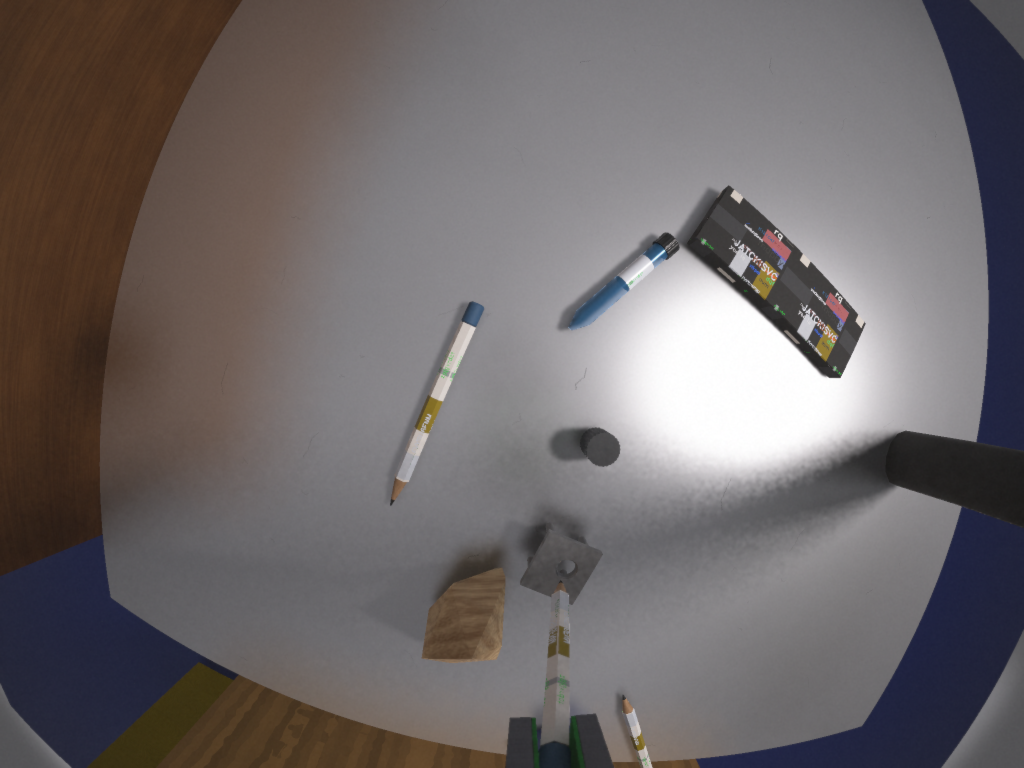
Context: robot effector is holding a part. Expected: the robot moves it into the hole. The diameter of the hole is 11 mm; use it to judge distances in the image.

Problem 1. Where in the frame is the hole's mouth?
(566, 569)
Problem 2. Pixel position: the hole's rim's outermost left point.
(557, 571)
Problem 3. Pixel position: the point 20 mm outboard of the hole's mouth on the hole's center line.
(571, 585)
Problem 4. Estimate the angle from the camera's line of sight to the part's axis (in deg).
27
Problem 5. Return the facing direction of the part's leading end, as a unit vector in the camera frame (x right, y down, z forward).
[0.11, -0.01, 0.99]
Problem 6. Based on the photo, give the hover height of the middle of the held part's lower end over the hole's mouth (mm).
14.0
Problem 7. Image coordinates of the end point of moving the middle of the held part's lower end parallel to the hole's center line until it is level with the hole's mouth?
(558, 569)
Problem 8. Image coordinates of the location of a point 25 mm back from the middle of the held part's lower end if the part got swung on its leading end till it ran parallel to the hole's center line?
(566, 604)
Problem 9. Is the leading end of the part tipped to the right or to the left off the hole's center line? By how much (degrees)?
6° right
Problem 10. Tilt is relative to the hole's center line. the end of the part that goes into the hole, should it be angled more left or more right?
left
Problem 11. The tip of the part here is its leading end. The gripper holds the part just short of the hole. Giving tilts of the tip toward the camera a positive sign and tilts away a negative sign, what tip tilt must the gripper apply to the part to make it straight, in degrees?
+2°
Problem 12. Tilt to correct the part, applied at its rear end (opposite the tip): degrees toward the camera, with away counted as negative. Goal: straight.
-2°
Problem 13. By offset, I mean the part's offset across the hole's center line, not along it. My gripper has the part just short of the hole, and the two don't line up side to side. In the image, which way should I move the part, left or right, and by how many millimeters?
Right, 4.7 mm
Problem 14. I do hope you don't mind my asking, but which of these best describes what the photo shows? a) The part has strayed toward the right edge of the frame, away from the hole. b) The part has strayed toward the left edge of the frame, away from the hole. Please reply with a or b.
b
